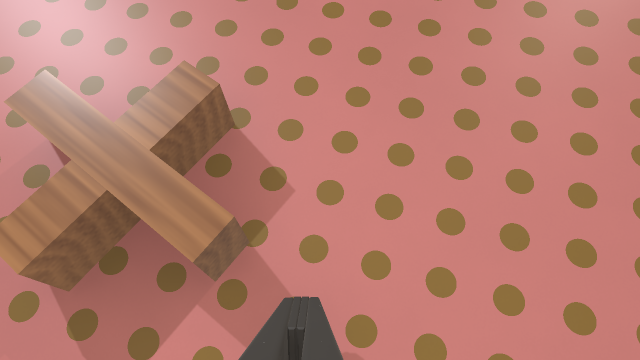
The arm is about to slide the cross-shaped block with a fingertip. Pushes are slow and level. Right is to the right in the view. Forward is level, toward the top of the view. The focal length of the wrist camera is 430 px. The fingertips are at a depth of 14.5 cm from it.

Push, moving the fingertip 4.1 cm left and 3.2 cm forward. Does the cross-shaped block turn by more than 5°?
No
